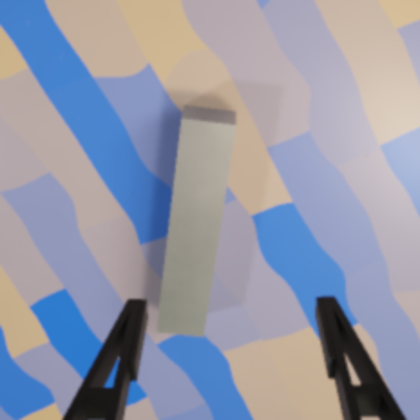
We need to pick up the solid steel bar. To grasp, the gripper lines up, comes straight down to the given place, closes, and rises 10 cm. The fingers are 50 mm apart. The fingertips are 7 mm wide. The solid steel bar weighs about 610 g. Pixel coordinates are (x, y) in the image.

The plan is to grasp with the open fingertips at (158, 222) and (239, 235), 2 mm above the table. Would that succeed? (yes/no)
yes
